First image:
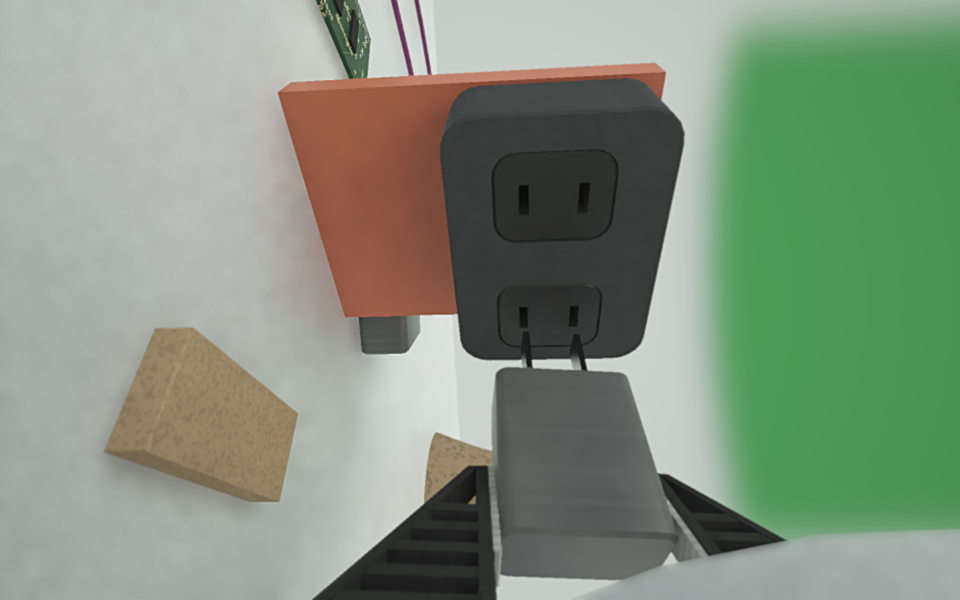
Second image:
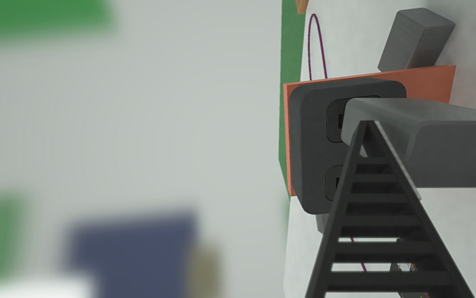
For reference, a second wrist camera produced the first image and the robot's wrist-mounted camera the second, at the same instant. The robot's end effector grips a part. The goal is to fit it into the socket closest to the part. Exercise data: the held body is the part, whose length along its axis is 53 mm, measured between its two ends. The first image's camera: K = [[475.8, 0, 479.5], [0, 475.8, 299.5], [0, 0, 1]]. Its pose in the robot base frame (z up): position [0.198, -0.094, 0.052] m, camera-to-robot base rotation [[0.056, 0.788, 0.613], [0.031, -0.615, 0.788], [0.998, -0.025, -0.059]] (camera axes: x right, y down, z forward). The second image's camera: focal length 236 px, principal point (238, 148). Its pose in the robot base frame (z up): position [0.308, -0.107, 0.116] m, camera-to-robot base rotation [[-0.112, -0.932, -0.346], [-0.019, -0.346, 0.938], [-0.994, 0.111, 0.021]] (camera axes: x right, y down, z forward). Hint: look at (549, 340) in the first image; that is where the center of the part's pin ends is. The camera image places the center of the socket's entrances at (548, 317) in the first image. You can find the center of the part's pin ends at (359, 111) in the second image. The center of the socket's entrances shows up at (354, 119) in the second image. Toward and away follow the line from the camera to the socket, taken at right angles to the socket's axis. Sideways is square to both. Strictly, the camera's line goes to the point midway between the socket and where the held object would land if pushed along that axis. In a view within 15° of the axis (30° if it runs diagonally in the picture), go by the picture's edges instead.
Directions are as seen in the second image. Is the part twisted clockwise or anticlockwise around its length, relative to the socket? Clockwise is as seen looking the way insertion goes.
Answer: clockwise
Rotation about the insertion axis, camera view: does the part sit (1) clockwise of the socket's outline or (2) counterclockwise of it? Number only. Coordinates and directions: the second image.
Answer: 1
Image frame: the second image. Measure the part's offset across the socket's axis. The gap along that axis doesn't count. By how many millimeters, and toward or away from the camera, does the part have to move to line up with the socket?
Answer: 2.3 mm away from the camera.
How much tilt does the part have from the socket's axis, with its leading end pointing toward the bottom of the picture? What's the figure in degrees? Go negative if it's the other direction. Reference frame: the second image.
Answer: -0.5
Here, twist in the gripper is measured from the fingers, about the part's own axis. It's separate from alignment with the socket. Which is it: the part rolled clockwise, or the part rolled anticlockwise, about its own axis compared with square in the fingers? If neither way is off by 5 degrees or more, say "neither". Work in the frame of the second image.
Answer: neither
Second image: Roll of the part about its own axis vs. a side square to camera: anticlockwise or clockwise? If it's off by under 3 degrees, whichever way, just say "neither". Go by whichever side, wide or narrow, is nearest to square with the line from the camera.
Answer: anticlockwise
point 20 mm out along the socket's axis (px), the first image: (556, 374)
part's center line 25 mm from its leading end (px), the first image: (561, 420)
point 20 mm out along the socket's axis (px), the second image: (379, 131)
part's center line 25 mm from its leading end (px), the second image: (394, 125)
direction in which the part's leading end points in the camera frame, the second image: [0.00, -0.35, 0.94]
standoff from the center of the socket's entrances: 3.8 mm
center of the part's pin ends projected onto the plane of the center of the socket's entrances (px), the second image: (354, 109)
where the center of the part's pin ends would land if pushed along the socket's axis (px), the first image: (548, 331)
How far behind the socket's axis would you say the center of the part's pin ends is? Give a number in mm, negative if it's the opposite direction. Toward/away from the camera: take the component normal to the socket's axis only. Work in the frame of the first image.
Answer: 4.7
